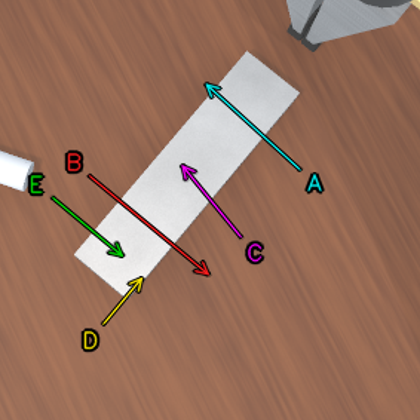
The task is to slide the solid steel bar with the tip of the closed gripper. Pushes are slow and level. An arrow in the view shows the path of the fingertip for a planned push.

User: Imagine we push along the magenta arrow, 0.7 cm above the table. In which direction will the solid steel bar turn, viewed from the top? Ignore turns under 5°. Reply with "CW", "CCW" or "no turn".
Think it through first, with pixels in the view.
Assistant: The push goes from [240, 236] to [182, 166].
In the view, it goes mostly up.
The center of mass is at [187, 174].
The push's line passes through the center of mass.
Pushing up, through the center of mass, slides it with almost no turn.
Answer: no turn
